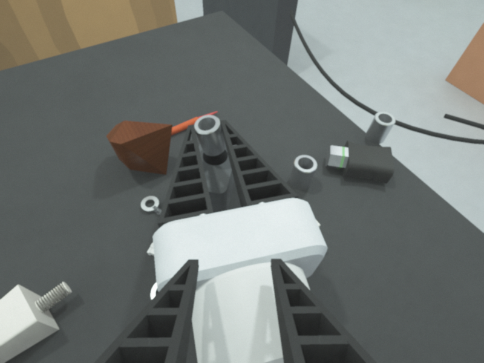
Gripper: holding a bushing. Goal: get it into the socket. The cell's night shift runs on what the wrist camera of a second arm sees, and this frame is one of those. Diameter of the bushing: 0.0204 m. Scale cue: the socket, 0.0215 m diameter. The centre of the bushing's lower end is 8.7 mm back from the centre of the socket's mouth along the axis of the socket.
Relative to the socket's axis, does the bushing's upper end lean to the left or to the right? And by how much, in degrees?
left, 9.8 degrees
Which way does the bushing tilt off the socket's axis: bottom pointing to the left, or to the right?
right
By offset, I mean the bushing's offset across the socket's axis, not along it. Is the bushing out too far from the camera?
Yes
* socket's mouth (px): (215, 155)
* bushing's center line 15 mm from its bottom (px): (210, 134)
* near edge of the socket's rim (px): (215, 165)
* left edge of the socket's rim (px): (202, 156)
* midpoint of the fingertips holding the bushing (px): (207, 124)
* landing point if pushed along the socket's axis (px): (214, 153)
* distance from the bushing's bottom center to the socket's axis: 3 mm
